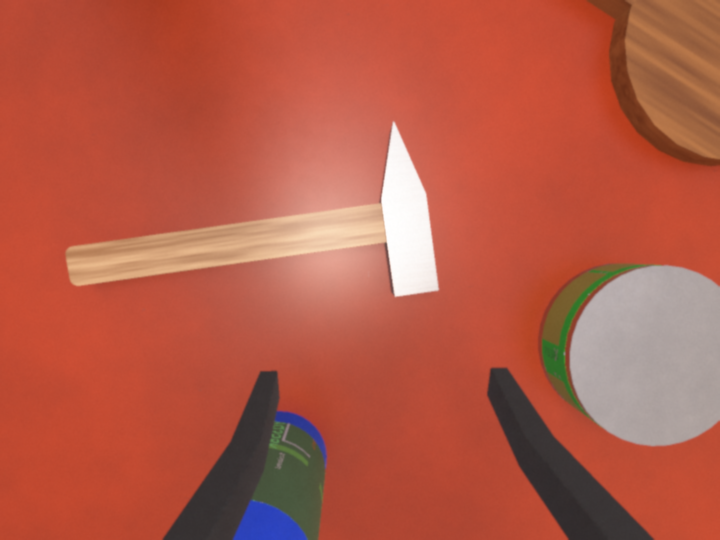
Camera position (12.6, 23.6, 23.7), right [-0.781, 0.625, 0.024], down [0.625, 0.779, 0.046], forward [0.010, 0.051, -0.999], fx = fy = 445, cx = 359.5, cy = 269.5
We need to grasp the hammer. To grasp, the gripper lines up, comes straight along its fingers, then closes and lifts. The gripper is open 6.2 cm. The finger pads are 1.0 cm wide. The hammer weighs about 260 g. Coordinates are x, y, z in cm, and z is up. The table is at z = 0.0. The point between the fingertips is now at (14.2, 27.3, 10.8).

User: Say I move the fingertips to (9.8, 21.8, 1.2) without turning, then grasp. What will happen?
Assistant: It's held firmly, and lifts cleanly.

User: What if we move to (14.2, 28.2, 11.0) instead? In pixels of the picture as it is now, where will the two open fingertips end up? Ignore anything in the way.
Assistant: (296, 410) and (509, 407)

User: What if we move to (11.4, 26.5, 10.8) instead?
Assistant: (338, 302) and (548, 300)

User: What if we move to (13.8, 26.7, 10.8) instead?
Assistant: (277, 360) and (487, 357)

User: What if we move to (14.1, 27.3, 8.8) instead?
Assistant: (291, 364) and (474, 362)

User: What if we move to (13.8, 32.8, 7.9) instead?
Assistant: (395, 469) and (563, 466)

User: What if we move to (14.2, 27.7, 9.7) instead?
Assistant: (291, 383) and (485, 381)

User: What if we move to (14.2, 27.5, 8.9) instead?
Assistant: (290, 371) and (474, 369)
